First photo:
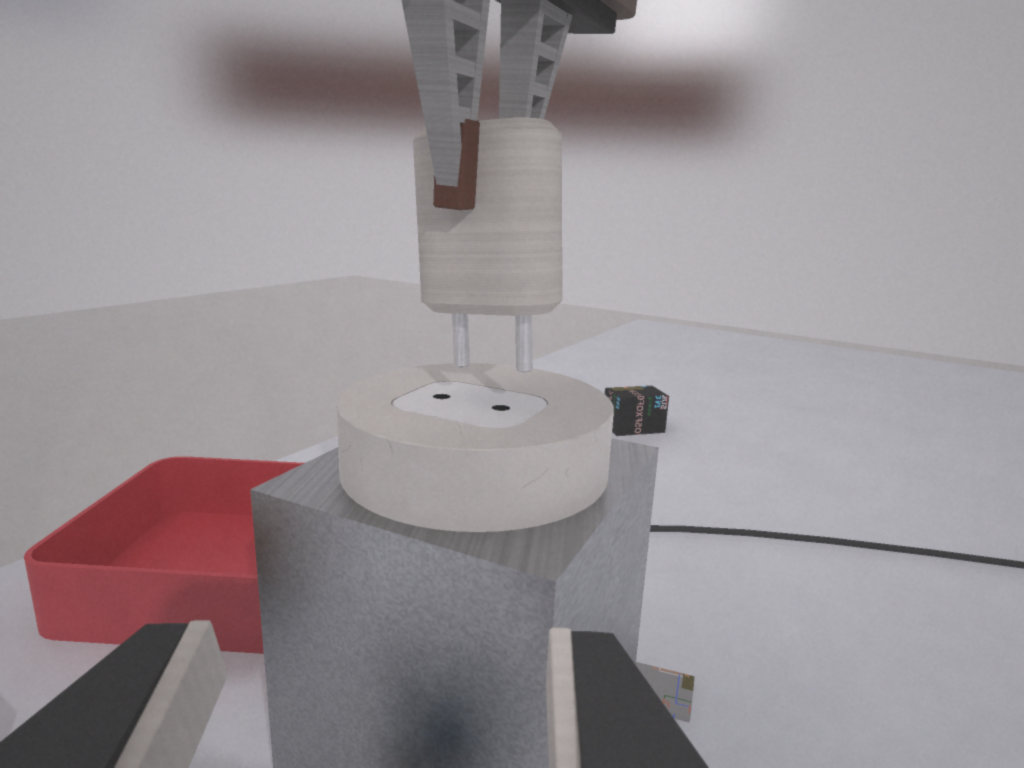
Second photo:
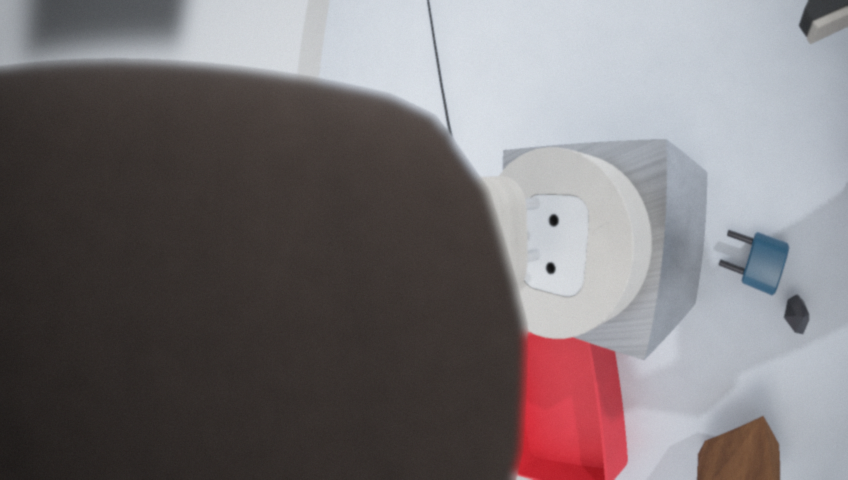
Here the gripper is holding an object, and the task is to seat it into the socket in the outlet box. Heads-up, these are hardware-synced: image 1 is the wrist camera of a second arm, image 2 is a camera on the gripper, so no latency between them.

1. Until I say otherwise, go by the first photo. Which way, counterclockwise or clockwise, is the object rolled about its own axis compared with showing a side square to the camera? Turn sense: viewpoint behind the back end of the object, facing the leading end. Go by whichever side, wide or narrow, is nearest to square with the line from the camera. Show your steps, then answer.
Across its leading end, its midline runs from (455, 365) to (531, 371)
Square to the camera, that would run from (449, 369) to (535, 367)
So it's rolled about 27° clockwise
Answer: clockwise
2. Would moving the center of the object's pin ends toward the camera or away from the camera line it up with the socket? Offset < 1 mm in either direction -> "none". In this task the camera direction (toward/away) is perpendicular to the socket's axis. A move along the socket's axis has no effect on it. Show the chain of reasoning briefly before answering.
The first photo: leading end at (492, 368), socket at (470, 402)
The second photo: leading end at (536, 228), socket at (552, 244)
Let g be the gap along the axis, d the offset away from the first photo's camera, and s the offset to the right in the first photo
s ≈ 5.8 mm
In the first photo it looks 9.2 mm out along the axis: 0.95 g + 0.31 d - 0.01 s = 9.2
In the second photo it looks 5.1 mm out along the axis: 0.57 g + 0.79 d + 0.23 s = 5.1
Solving: g = 10.7 mm, d = -3.0 mm
Answer: away
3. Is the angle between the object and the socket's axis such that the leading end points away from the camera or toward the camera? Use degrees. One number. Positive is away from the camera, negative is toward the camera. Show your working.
If it were straight, the object would be seen about 75° from end-on
It's seen about 78° from end-on
Its back end leans 78 - 75 = 3° away from the camera, so its leading end points toward the camera
Answer: -3
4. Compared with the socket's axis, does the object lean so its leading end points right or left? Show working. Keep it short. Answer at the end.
Leading end at (492, 368)
50 mm back along its center line: (487, 176)
If it were straight, that would be at (498, 176)
The difference has a component of 11.1 px left
At about 3.96 px/mm, that's 11.1 / 3.96 = 2.8 mm
Its back end leans asin(2.8 / 50) = 3° that way, so its leading end points right
Answer: right
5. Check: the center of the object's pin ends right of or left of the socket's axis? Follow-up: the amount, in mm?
5.8 mm right
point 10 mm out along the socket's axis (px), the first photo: (471, 367)
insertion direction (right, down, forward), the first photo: [-0.04, 0.96, 0.28]
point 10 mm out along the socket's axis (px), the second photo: (537, 246)
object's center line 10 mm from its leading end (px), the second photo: (519, 231)
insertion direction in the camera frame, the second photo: [0.83, -0.05, 0.56]
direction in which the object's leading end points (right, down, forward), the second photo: [0.84, -0.13, 0.53]
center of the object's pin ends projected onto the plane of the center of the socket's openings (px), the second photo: (552, 228)
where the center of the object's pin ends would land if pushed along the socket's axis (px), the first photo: (491, 405)
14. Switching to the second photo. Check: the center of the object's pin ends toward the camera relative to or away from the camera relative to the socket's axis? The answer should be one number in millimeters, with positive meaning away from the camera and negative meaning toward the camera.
-0.9
